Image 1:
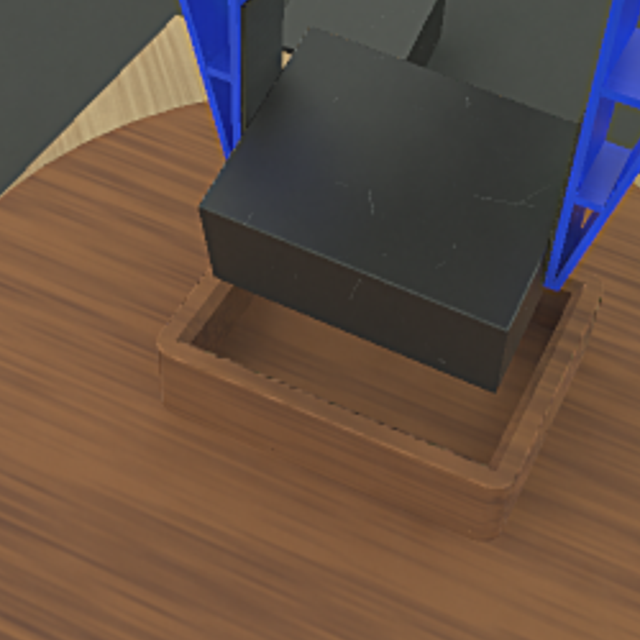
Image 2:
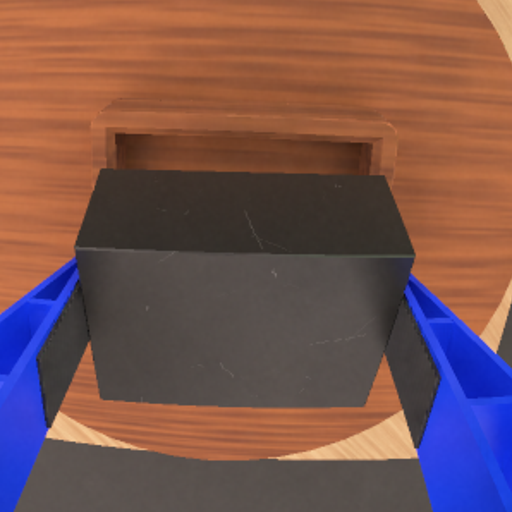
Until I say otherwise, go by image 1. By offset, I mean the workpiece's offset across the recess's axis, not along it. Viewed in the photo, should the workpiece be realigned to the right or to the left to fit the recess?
Left
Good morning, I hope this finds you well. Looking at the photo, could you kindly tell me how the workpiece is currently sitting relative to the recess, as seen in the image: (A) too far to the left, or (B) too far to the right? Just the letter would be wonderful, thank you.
B
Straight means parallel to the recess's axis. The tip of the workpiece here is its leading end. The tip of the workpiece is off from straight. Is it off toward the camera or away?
away
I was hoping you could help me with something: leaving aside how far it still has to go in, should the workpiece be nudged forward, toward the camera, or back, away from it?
forward
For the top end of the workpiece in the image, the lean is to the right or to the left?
left
